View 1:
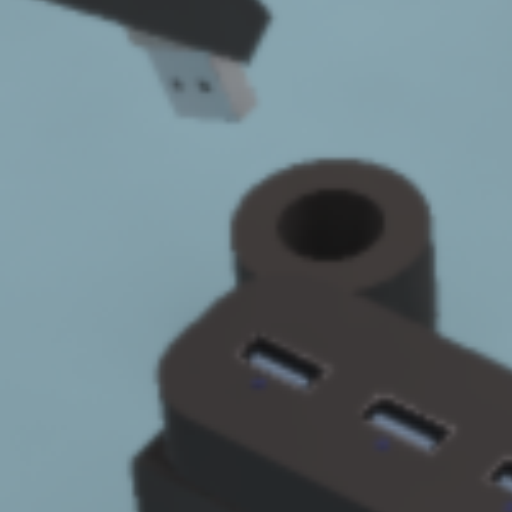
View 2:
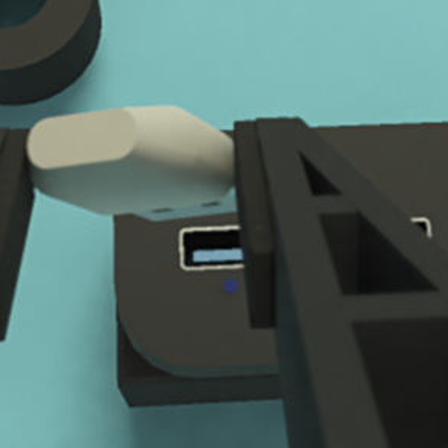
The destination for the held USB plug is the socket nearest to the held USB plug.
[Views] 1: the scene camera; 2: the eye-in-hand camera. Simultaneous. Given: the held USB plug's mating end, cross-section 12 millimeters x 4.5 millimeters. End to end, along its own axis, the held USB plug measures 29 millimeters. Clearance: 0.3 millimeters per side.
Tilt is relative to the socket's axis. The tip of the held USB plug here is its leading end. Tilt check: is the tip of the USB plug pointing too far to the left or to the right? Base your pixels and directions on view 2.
right
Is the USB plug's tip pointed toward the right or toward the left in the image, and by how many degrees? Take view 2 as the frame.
Toward the right, 21°
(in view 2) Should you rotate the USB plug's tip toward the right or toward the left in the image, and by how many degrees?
Toward the left, 21°
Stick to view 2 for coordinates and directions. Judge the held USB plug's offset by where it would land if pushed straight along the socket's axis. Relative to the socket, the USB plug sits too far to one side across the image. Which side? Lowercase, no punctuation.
left
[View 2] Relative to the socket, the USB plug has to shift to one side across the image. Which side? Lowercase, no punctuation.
right
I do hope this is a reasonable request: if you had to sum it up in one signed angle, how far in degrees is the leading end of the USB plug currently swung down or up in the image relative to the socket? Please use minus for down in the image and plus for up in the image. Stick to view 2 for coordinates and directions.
+3°
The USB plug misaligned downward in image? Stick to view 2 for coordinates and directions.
Yes
